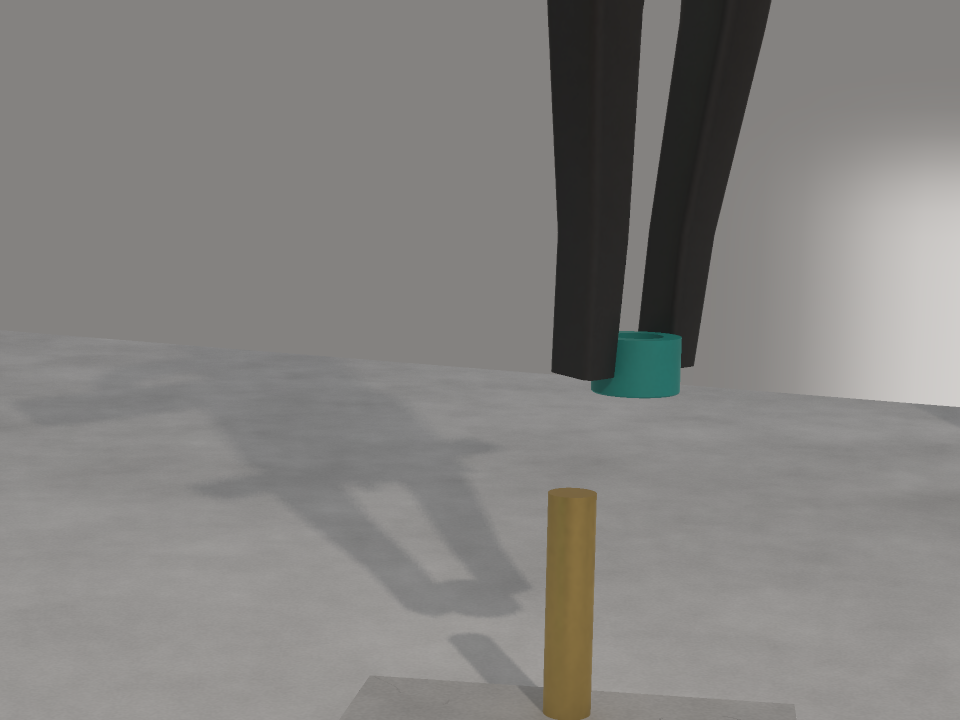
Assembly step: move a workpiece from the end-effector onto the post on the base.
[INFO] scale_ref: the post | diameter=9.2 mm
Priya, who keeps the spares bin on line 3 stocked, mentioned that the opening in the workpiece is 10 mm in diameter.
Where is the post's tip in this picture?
(572, 492)

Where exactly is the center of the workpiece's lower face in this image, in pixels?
(635, 391)

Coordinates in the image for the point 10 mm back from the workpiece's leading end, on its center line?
(636, 338)

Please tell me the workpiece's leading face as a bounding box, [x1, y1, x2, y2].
[590, 385, 679, 398]

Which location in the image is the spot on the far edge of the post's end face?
(573, 487)

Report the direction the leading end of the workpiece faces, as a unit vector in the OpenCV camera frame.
[-0.02, 0.99, 0.13]

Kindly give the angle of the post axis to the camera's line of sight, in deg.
78°

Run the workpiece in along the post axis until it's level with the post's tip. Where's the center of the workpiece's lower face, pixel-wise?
(631, 496)

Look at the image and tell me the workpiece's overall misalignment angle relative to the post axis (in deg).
0°
